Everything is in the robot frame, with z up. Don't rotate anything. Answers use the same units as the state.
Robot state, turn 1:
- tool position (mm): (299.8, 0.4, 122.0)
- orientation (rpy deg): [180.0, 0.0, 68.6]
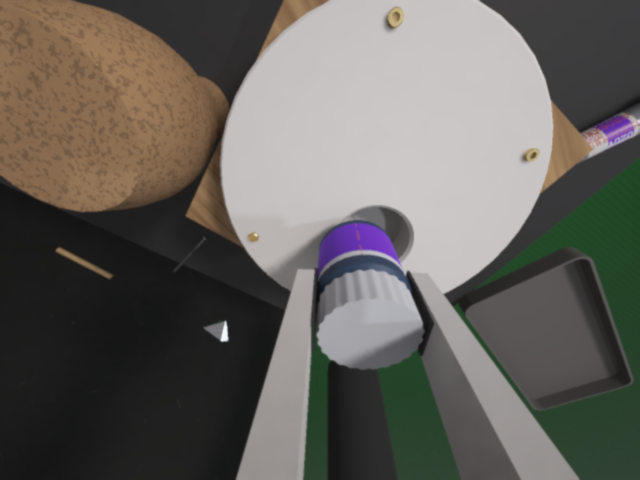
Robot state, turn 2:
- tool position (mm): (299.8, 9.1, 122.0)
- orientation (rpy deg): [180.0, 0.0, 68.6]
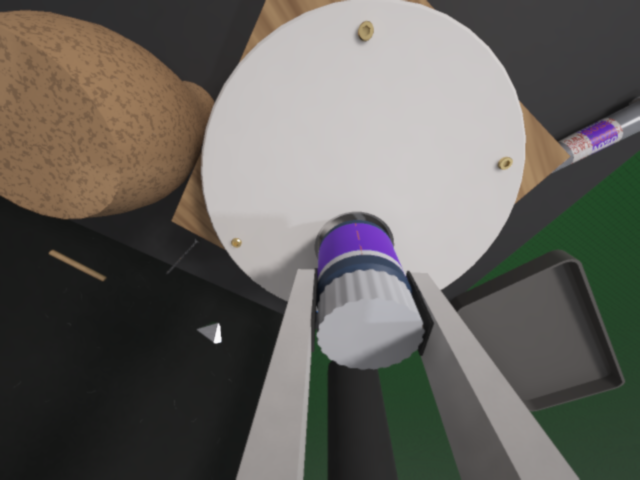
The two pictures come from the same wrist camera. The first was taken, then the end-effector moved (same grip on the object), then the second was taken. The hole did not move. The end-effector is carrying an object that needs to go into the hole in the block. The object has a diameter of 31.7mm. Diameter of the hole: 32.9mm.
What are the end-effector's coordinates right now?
(299.8, 9.1, 122.0)
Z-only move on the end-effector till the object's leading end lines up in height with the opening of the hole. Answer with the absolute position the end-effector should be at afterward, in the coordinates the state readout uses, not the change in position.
(299.8, 9.1, 120.1)
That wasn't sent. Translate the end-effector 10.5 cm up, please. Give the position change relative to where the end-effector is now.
(0.0, 0.0, 105.0)
